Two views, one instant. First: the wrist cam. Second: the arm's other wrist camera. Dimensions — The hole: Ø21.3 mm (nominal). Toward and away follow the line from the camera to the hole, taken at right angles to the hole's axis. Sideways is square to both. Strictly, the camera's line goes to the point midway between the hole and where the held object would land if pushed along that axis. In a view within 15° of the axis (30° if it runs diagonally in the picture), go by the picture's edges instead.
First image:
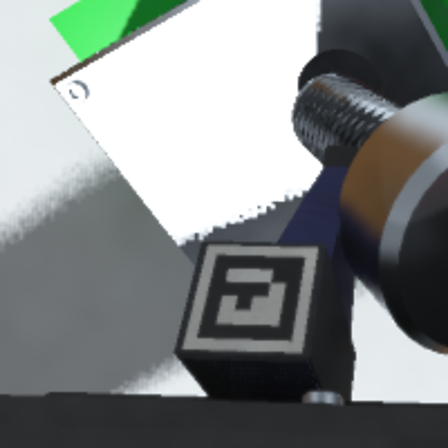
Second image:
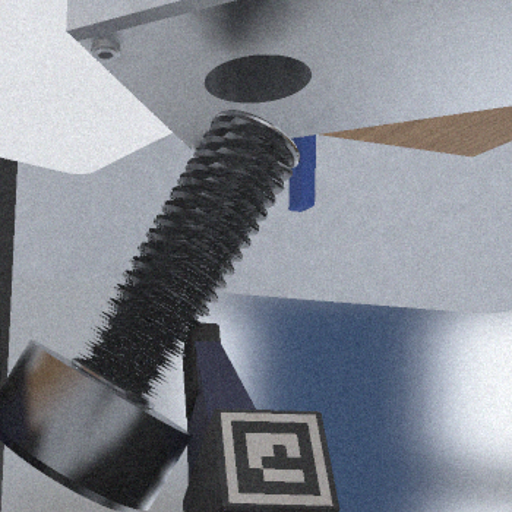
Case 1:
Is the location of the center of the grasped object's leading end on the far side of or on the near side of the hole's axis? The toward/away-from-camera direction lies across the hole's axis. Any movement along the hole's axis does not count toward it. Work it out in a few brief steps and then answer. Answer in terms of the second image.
The second image: leading end at (257, 137), hole at (256, 80)
The first image: leading end at (331, 114), hole at (340, 92)
Let g be the gap along the axis, d the offset away from the second image's camera, and s the offset to the right in the second image
s ≈ 0.5 mm
In the second image it looks 10.7 mm out along the axis: 0.9 g + 0.43 d = 10.7
In the first image it looks 5.4 mm out along the axis: 0.34 g - 0.71 d + 0.61 s = 5.4
Solving: g = 12.5 mm, d = -1.2 mm
So: near side
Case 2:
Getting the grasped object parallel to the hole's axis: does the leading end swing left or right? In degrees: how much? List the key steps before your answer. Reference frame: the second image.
Leading end at (257, 137)
50 mm back along its center line: (131, 350)
If it were straight, that would be at (251, 385)
The difference has a component of 119.1 px left
At about 5.04 px/mm, that's 119.1 / 5.04 = 23.6 mm
Its tail end leans asin(23.6 / 50) = 28° that way, so its leading end points right
So: 28° left
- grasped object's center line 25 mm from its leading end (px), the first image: (372, 145)
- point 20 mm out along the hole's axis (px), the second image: (254, 176)
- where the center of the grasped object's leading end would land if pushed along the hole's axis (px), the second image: (259, 78)
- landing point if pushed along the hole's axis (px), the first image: (340, 97)
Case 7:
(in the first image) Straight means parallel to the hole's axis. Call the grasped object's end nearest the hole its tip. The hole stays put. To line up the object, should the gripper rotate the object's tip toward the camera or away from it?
Rotate the tip 17° toward the camera.
